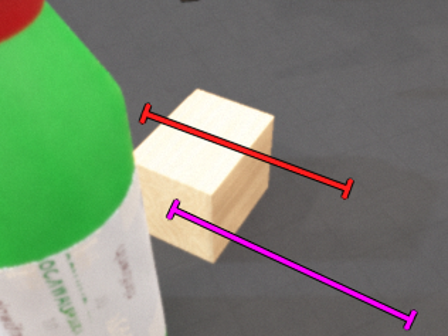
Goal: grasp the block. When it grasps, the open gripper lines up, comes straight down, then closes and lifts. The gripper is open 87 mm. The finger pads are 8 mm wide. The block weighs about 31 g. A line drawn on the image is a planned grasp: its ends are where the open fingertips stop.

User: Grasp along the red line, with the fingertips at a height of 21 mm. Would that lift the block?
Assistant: Yes
